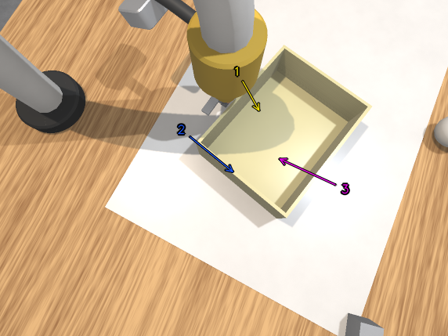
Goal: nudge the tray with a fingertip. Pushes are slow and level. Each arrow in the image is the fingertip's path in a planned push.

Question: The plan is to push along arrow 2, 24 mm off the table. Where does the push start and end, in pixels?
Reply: From [189, 136] to [232, 171]

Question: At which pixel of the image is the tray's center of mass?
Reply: [278, 133]

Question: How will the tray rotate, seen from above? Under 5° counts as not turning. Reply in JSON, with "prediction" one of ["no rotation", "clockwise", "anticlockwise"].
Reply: {"prediction": "anticlockwise"}
